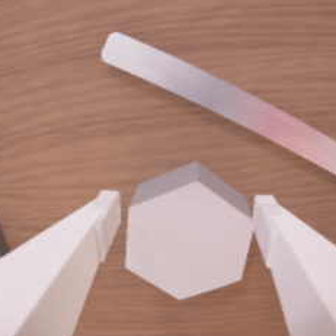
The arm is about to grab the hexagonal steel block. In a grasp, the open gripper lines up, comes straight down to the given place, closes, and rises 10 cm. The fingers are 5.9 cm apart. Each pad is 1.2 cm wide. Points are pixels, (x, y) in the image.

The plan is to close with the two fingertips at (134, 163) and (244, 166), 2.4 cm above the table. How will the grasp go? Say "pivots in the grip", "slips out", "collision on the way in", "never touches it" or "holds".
slips out
